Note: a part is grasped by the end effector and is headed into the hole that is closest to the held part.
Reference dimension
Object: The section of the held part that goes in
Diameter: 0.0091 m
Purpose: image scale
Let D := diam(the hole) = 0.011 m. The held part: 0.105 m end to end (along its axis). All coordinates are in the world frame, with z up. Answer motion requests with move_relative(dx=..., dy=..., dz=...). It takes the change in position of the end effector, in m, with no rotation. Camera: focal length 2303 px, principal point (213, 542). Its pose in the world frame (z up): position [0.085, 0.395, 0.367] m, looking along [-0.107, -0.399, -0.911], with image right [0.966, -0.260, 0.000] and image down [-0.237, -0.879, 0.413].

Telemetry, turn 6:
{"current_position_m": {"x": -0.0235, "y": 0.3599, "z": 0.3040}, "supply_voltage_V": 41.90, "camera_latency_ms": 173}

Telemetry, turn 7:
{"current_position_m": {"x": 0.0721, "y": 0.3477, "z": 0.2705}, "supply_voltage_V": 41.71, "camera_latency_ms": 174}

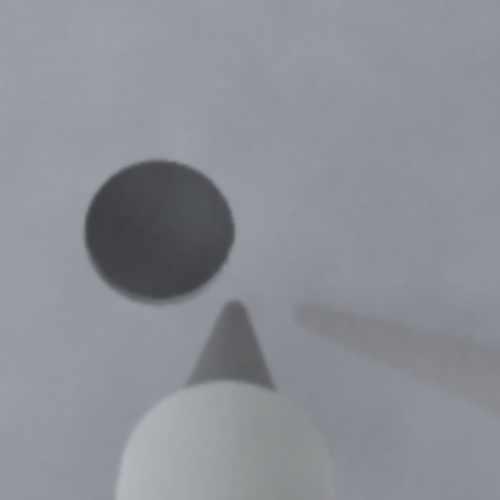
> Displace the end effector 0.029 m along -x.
move_relative(dx=-0.0290, dy=0.0000, dz=0.0000)
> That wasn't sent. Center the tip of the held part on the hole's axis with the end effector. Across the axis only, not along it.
move_relative(dx=-0.0041, dy=0.0057, dz=0.0000)
